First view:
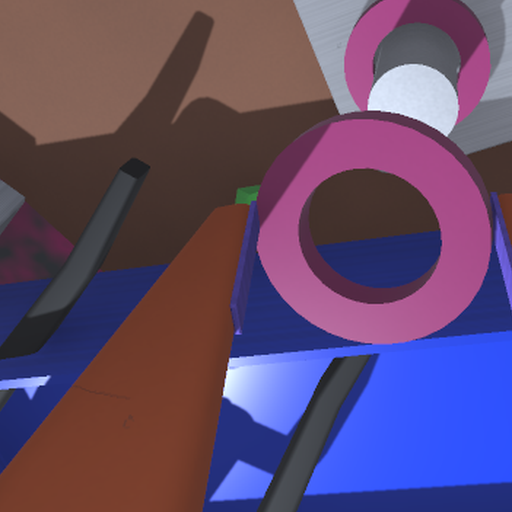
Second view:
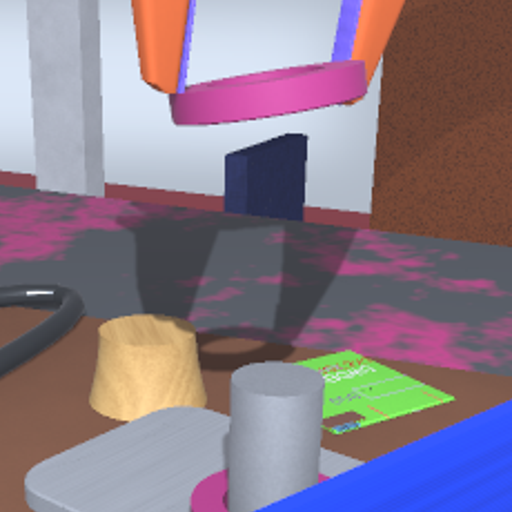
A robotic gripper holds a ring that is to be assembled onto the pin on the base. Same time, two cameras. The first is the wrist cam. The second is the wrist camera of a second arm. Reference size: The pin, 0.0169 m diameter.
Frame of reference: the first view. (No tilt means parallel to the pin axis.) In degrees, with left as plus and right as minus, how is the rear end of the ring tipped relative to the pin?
+8°
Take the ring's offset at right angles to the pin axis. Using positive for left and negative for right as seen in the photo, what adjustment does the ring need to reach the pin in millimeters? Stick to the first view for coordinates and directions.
-4 mm
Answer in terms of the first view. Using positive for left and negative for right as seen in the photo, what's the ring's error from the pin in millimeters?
+4 mm
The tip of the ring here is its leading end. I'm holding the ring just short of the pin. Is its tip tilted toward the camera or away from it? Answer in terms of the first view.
Away from the camera.
